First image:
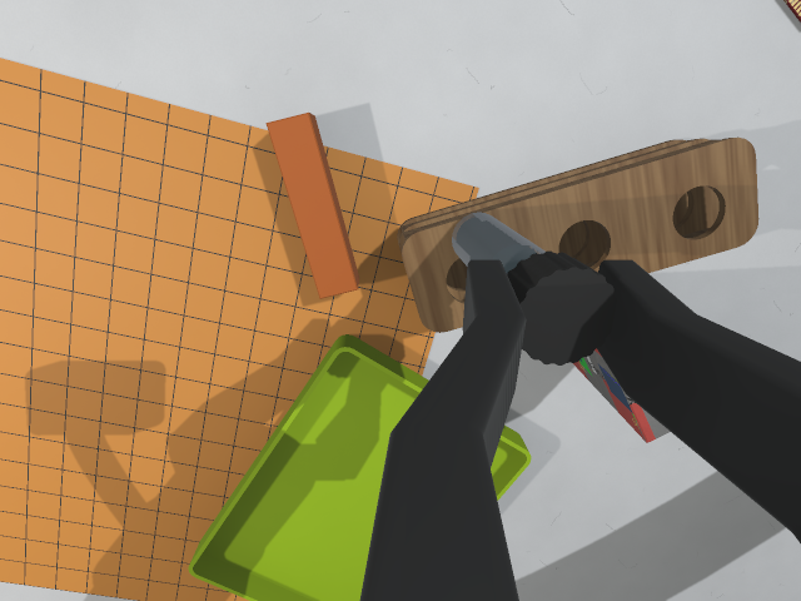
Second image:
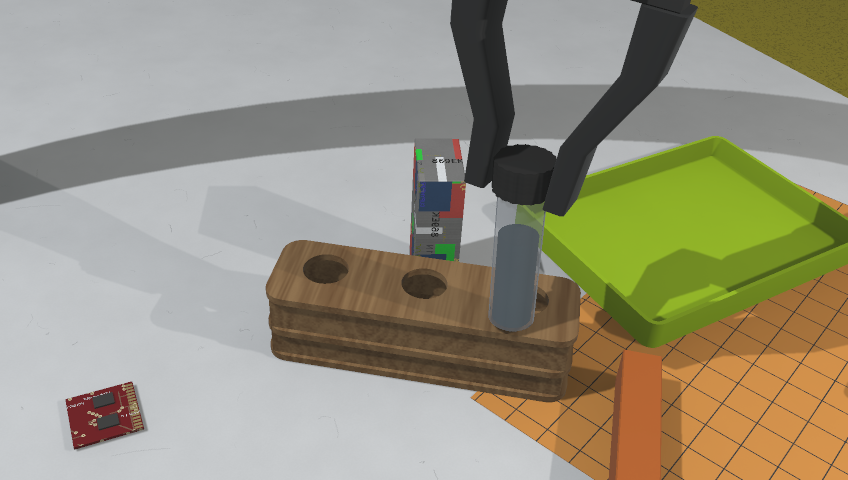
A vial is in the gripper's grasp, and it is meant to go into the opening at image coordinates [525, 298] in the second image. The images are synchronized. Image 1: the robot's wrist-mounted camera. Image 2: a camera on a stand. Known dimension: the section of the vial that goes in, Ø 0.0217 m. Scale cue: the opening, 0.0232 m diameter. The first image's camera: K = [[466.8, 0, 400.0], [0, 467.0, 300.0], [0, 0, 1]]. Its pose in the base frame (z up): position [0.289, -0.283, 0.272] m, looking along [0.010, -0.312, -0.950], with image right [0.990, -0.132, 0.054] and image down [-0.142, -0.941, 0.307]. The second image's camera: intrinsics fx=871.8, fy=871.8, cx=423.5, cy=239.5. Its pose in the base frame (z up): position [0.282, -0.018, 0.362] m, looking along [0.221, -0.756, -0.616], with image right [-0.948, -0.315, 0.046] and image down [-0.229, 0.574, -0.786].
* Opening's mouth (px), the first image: [472, 279]
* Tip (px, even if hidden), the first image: [476, 237]
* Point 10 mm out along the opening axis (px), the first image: [477, 286]
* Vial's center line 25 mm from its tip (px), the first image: [494, 253]
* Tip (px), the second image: [511, 318]
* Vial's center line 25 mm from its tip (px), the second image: [514, 275]
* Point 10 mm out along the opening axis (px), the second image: [527, 283]
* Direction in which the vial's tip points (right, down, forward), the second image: [-0.02, 0.83, 0.55]
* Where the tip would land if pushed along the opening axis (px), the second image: [510, 321]
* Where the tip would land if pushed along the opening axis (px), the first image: [475, 236]

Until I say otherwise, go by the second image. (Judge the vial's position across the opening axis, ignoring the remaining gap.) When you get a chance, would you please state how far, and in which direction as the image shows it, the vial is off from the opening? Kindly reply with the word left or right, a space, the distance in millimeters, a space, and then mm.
left 5.4 mm

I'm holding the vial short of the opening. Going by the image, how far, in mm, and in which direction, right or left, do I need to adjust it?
5.4 mm, right

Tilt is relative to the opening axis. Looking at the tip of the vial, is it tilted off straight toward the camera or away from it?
Toward

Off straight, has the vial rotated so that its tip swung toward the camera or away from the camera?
Toward the camera

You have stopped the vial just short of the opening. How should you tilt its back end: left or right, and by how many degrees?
Right, 2°

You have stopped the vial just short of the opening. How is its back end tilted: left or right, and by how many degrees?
Left, 2°

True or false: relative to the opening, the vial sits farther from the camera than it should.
False

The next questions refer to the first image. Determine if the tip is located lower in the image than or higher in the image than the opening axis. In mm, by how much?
19.0 mm higher
